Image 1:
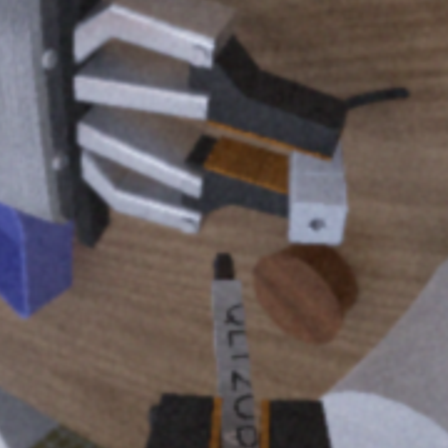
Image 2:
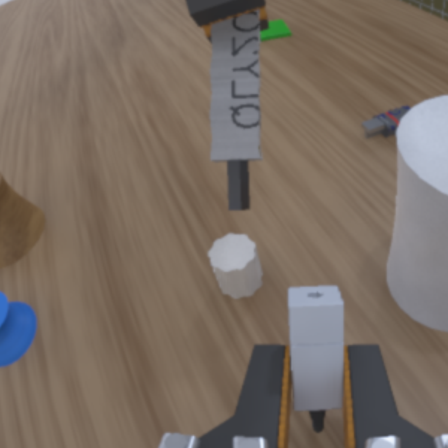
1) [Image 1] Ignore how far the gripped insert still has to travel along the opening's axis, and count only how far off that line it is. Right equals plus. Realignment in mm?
19.1 mm
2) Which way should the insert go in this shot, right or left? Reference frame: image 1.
It should go right.
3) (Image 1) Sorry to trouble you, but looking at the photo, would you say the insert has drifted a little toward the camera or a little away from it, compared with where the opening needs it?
toward
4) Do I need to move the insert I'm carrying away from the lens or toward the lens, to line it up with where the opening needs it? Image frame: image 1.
I need to move it away from the lens.
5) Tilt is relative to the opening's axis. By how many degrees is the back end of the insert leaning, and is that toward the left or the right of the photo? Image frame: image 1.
8°, toward the right.
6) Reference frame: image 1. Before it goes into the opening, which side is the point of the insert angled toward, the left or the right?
It's angled toward the left.
